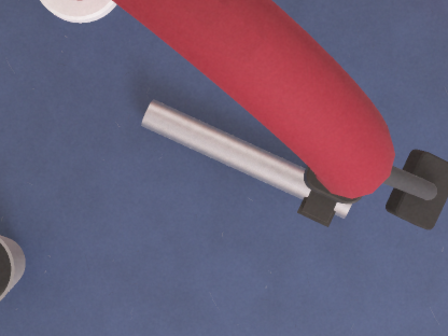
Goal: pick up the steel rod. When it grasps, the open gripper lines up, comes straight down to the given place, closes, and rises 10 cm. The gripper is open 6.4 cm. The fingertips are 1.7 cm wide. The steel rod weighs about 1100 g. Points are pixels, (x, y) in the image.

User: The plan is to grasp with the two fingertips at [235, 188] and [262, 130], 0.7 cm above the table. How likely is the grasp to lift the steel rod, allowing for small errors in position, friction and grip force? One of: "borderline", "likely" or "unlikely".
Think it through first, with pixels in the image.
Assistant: Way in: clear.
The fingers overlap it by 2.2 cm from their tips.
Width at the pads: 2.8 cm
Once gripped, the pads press on it head-on.
Weight: about 1100 g
Center of mass: [248, 158], 0.1 cm horizontally from the middle of where it's gripped
The pads can hold that.
Answer: likely
